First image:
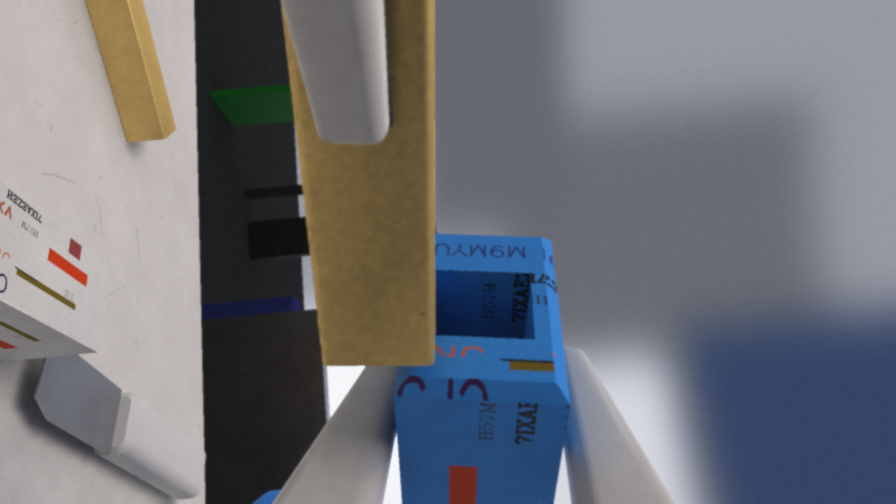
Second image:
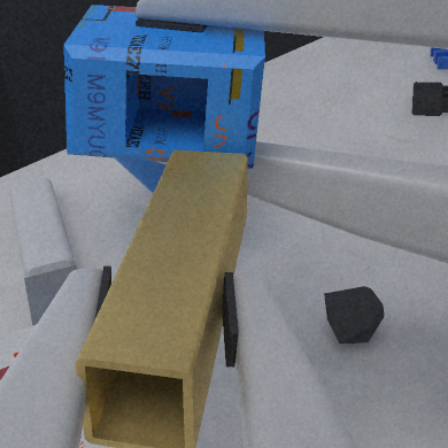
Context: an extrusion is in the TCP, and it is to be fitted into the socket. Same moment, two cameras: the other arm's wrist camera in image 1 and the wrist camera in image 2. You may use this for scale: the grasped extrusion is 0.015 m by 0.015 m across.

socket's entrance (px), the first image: [482, 302]
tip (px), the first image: [382, 331]
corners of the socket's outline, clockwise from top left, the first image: [436, 269], [530, 273], [534, 339], [427, 334]
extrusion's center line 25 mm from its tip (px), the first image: [373, 167]
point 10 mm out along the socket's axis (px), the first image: [484, 250]
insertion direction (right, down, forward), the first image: [0.00, 0.81, 0.59]
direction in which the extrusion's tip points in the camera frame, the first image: [-0.01, 0.87, 0.50]
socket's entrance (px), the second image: [165, 113]
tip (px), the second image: [209, 185]
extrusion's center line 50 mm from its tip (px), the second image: [154, 351]
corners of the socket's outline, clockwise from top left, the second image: [126, 73], [208, 78], [203, 152], [125, 146]
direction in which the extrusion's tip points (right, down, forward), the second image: [0.25, -0.46, 0.85]
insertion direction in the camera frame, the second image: [0.15, -0.47, 0.87]
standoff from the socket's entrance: 2 mm
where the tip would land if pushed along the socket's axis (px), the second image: [209, 181]
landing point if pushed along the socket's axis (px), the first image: [383, 341]

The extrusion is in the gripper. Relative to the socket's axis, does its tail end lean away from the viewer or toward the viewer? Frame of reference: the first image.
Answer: away

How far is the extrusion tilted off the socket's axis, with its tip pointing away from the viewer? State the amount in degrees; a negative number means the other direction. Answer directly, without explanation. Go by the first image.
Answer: -6.0

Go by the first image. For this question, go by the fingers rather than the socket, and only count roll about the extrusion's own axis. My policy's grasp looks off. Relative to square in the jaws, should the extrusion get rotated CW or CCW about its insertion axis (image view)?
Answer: CW

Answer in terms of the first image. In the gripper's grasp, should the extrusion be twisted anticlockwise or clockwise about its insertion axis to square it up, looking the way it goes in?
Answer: Clockwise

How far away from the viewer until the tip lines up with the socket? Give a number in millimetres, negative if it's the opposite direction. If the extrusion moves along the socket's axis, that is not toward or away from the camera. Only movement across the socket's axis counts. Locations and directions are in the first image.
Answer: 8

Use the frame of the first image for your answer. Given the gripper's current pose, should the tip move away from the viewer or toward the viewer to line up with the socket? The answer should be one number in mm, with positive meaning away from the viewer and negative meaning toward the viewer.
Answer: 8

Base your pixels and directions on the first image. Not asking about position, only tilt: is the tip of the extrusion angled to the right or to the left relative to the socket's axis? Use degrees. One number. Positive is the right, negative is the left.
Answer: -0.6

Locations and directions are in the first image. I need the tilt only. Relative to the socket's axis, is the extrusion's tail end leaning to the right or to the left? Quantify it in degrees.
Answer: right, 0.6 degrees

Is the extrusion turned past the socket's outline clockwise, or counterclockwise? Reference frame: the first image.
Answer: counterclockwise

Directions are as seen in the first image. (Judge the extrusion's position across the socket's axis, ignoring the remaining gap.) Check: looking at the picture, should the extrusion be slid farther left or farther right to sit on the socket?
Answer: Farther right

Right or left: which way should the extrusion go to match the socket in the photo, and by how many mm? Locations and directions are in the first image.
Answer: Right, 15 mm
